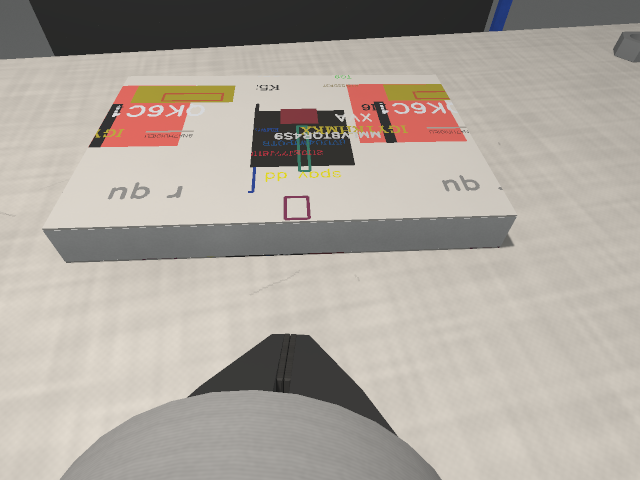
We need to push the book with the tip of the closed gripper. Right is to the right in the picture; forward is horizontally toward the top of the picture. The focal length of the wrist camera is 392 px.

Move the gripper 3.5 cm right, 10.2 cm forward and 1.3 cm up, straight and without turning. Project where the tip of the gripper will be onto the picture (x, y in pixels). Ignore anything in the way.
(371, 143)

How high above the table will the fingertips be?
1.9 cm

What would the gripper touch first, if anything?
The book
